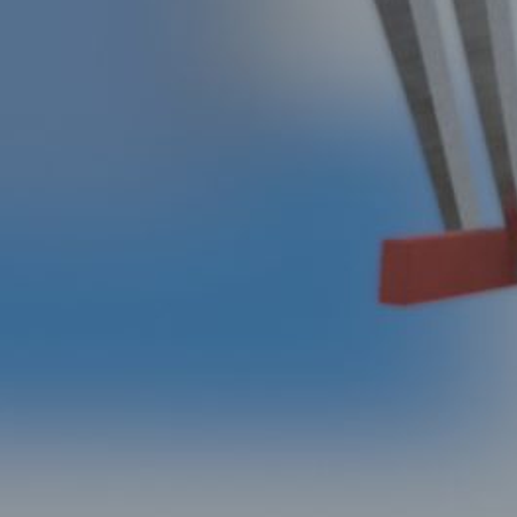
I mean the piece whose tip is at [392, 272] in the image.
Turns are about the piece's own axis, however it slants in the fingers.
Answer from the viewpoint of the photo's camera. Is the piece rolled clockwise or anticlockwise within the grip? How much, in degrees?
Clockwise, 17°

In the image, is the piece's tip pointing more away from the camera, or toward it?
Toward
